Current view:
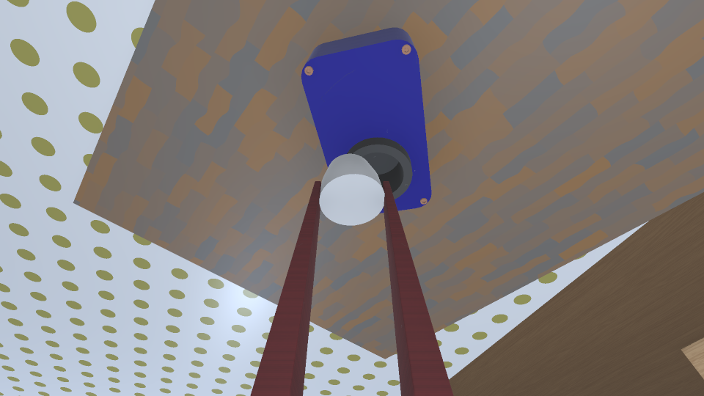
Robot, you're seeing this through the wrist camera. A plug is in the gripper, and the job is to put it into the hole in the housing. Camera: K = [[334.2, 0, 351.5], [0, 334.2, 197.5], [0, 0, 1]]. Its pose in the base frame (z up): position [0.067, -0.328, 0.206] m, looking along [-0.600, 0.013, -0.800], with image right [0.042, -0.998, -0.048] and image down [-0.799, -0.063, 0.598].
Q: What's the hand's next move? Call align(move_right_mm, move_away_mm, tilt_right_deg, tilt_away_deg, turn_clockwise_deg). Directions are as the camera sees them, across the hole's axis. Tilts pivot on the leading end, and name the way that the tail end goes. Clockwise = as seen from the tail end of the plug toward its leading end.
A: align(16.0, 8.7, -7, -2, 0)
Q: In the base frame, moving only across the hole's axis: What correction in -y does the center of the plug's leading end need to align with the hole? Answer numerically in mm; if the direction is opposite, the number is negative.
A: 16.2
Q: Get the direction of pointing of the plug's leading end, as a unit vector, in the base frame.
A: [0.02, 0.12, -0.99]
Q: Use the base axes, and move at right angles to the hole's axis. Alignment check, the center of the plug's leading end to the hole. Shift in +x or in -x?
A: -x
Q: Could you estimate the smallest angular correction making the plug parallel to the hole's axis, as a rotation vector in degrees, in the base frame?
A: [-7, 1, 0]
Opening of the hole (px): (377, 175)
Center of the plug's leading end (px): (349, 172)
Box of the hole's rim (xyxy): [350, 152, 403, 196]
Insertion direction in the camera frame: [0.05, -0.60, 0.80]
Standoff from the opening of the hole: 10.9 mm
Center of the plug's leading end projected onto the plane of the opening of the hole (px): (350, 162)
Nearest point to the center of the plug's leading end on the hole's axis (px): (377, 186)
